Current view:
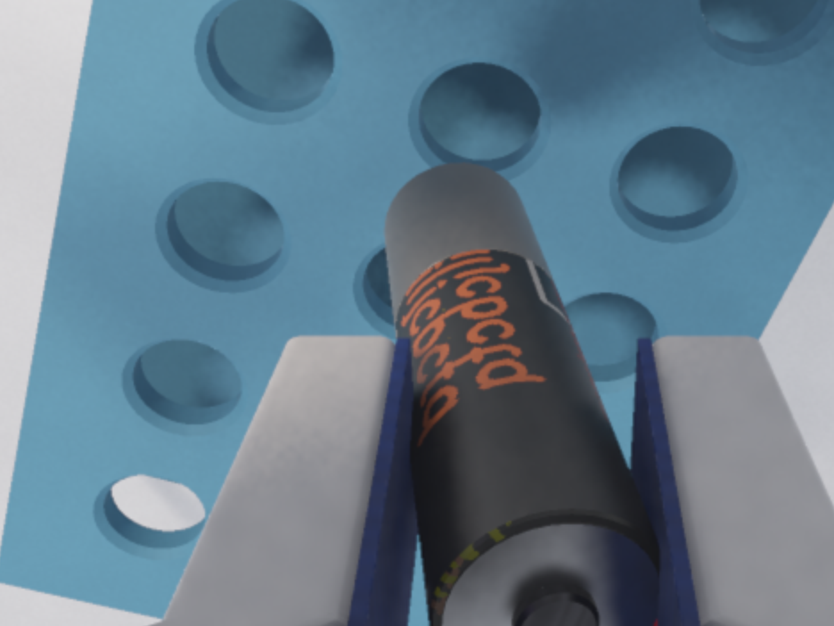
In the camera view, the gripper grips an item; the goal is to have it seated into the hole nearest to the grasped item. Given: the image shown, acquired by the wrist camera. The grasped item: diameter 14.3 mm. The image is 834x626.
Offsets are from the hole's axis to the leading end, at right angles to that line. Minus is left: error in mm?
-1.6 mm
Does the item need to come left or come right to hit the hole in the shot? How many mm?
Right, 1.6 mm
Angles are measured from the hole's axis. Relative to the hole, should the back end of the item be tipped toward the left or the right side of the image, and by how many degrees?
Toward the left side, 9 degrees
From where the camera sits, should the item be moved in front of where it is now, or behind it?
behind
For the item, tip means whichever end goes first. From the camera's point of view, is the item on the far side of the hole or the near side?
The near side
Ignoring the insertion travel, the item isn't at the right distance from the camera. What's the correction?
Move it farther from the camera.
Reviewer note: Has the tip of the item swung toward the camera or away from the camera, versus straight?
The tip has swung 6° away from the camera.
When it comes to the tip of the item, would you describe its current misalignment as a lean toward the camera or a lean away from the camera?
Away
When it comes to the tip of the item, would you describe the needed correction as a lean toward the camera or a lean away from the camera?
Toward
